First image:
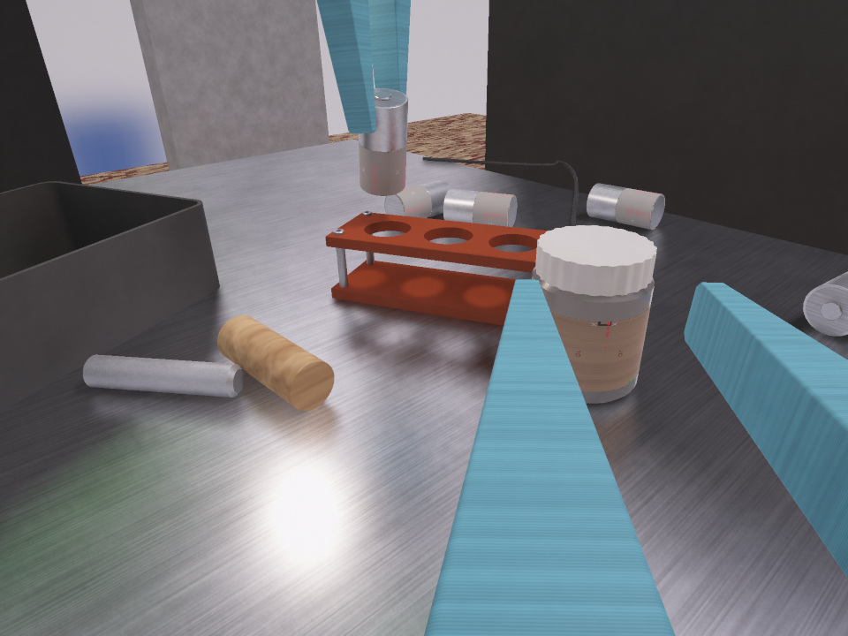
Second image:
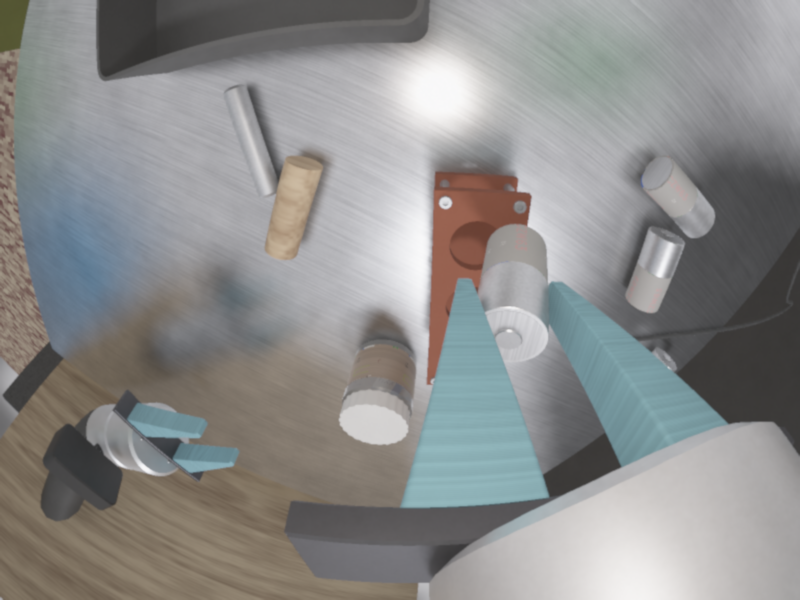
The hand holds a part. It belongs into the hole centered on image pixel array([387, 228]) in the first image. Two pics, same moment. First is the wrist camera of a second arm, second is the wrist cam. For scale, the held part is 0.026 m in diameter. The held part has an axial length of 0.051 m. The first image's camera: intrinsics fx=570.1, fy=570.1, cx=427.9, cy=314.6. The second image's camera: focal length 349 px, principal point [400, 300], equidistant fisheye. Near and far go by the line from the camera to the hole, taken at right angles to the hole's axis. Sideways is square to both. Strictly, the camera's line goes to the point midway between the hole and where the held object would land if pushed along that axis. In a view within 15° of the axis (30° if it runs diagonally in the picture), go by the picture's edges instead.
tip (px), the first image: [382, 184]
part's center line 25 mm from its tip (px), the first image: [382, 143]
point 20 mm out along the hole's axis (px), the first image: [385, 193]
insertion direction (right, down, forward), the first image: [0.02, 0.88, 0.47]
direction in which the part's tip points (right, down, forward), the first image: [-0.06, 0.74, 0.67]
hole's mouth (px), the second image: [476, 246]
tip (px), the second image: [516, 250]
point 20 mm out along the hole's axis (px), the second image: [480, 266]
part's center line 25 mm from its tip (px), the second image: [513, 287]
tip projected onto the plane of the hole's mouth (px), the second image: [509, 231]
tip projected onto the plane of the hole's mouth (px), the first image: [384, 218]
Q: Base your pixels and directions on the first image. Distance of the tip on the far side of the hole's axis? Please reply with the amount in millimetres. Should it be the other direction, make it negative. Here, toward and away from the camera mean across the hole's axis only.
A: 17.4
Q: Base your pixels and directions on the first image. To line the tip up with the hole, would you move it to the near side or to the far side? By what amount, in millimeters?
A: 17.4 mm to the near side
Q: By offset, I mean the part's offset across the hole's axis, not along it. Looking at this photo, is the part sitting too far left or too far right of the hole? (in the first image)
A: It's sitting too far left.
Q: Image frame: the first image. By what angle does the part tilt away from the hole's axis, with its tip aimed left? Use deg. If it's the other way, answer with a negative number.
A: 3
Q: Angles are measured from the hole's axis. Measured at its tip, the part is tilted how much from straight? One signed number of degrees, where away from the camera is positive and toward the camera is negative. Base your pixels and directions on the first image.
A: +14°
